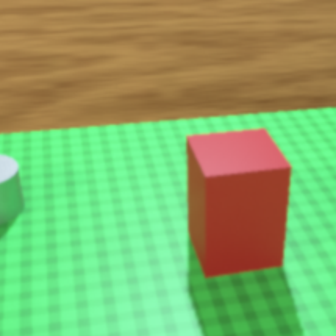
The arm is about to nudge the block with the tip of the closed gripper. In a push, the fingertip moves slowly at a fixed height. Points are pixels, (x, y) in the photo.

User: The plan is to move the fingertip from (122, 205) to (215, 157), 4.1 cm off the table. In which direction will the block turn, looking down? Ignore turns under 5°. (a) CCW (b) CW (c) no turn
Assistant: b

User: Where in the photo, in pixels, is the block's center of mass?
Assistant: (235, 201)

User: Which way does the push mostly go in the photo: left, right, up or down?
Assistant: right
